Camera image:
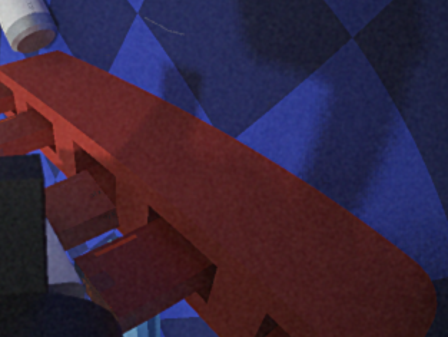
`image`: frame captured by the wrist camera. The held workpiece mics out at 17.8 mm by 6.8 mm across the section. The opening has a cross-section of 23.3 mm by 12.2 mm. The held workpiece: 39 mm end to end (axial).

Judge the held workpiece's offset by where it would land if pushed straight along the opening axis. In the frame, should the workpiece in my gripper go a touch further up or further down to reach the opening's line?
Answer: up
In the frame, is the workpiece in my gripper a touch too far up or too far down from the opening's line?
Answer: down
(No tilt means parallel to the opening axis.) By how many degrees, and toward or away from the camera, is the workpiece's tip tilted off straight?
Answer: 10.2 degrees, toward the camera.
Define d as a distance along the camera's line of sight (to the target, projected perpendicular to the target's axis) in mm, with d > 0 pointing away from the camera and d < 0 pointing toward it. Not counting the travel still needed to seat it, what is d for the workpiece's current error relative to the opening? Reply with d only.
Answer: -9
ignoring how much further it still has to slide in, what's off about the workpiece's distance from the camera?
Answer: it's too close
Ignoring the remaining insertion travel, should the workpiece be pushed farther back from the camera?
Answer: Yes.
